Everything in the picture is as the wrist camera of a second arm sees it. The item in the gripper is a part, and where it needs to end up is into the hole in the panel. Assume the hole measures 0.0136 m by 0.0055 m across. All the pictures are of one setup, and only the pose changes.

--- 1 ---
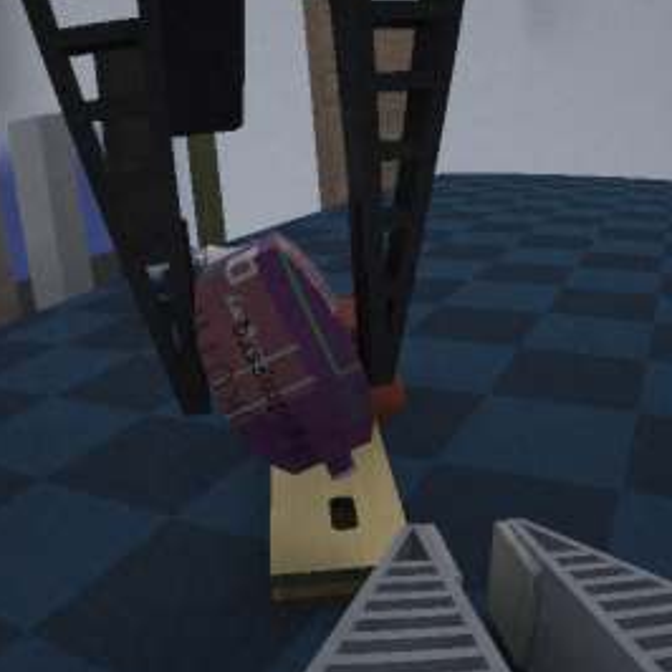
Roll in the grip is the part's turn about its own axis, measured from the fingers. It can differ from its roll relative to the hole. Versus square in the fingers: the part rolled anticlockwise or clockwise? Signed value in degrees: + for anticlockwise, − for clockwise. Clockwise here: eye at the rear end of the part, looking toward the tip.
-11

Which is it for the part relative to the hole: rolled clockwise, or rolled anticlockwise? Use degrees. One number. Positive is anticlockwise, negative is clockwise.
+1

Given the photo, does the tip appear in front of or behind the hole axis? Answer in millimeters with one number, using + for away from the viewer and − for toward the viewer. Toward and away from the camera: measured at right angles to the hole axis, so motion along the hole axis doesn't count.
-5.9

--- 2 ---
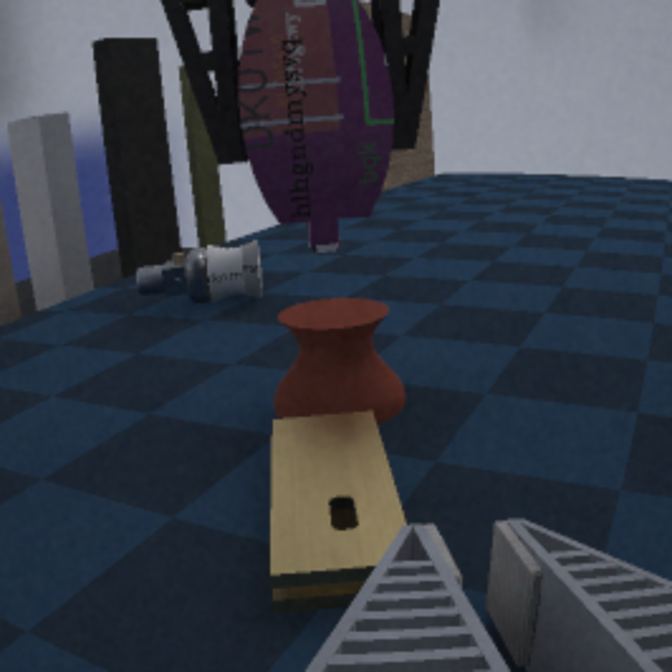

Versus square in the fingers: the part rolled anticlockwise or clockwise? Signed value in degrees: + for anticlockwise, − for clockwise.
0

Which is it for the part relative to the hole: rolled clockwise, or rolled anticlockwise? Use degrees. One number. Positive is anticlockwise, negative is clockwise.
0

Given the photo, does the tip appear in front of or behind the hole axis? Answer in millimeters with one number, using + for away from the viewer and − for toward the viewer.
0.0

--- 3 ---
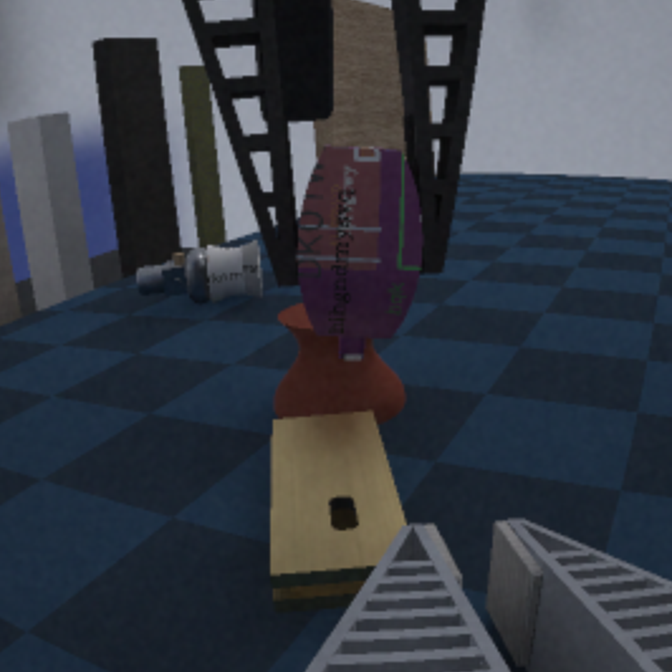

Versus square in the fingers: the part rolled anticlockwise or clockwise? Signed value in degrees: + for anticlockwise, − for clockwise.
-7

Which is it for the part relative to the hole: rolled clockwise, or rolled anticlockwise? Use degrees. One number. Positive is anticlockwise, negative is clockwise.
-4

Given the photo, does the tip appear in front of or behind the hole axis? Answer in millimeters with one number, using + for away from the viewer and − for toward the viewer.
+20.7

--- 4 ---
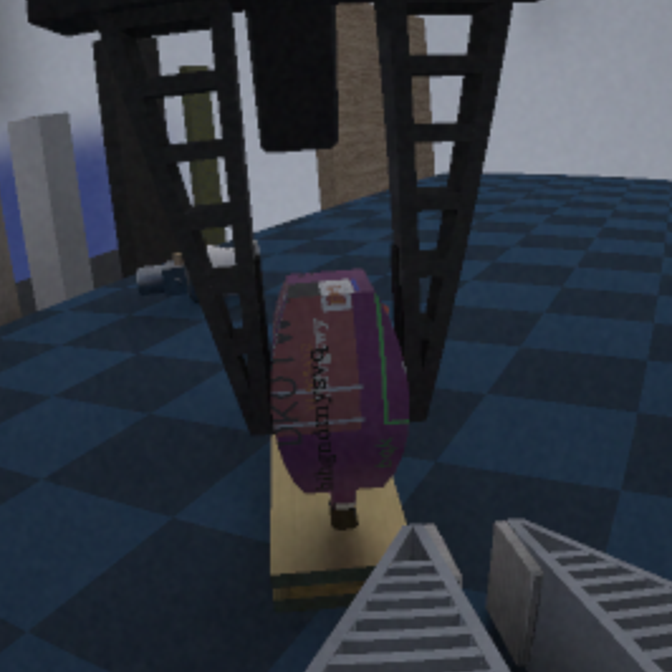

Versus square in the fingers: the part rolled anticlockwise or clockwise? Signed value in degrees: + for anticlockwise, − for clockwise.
0

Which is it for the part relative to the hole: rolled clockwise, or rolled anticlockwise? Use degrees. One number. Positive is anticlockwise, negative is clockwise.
0

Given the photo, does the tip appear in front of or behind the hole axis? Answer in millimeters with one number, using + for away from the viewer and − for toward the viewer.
-0.1

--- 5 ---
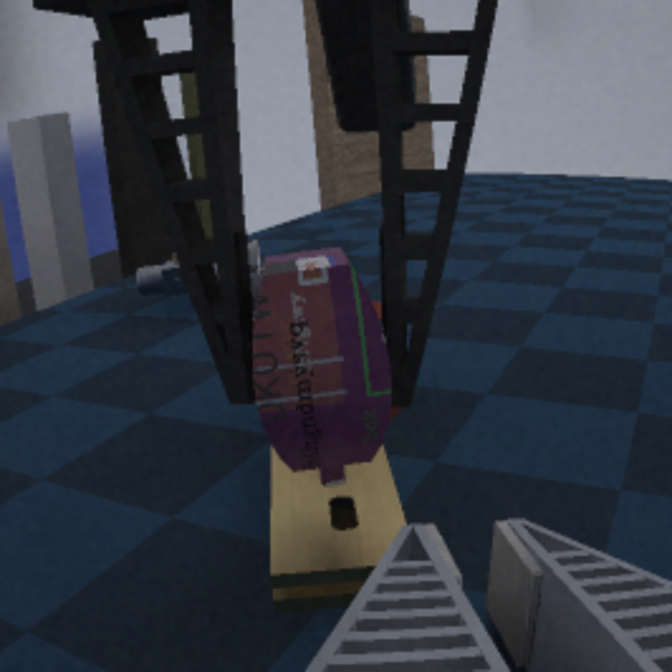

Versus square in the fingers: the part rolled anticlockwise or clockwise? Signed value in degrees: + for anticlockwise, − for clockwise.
+15

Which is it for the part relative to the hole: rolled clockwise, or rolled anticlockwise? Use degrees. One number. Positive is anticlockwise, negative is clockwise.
+1

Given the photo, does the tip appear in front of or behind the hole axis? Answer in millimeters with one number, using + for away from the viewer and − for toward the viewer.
+1.7

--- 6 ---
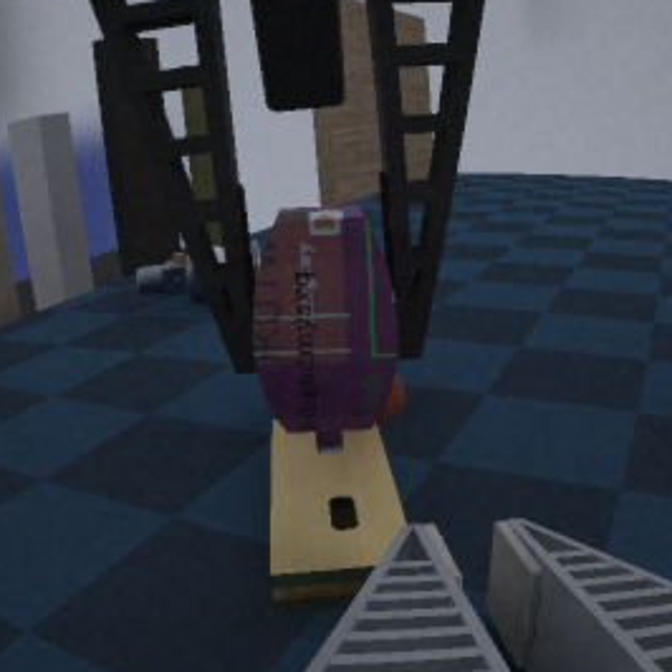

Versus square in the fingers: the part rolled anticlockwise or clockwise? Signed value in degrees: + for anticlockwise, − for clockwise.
0

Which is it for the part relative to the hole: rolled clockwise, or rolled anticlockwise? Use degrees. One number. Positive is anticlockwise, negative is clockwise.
-2

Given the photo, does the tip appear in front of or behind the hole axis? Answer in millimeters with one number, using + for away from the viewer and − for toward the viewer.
-1.9

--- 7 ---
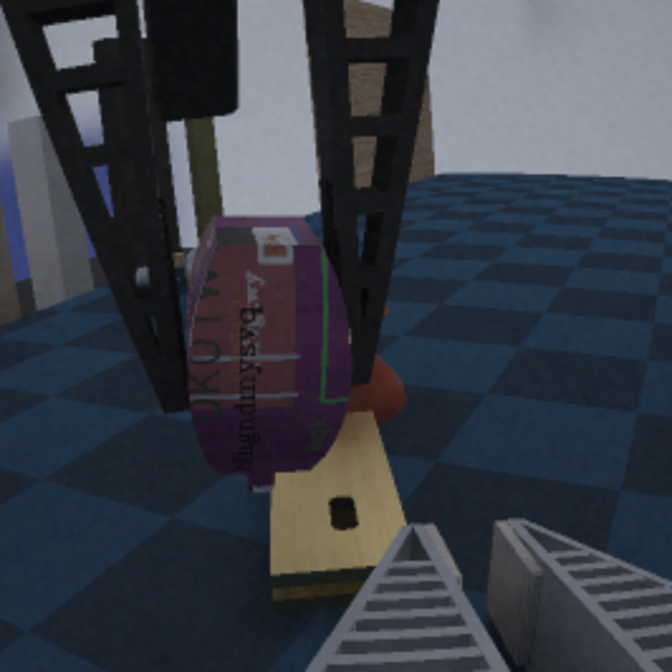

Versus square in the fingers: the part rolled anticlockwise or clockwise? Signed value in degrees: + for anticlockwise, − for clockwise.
-2

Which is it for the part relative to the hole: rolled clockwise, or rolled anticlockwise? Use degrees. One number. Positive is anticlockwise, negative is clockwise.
+7

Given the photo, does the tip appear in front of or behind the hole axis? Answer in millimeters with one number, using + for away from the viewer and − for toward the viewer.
-14.5

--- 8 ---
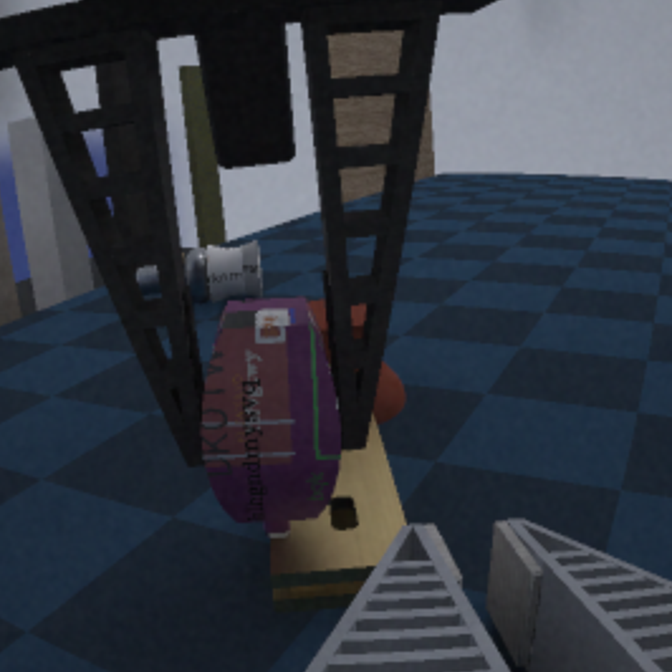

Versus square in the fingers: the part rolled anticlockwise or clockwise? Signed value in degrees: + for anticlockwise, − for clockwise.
0

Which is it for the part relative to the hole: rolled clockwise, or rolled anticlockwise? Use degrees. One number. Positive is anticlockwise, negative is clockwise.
+1

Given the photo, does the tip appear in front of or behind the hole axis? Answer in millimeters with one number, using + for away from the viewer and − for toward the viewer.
-3.0
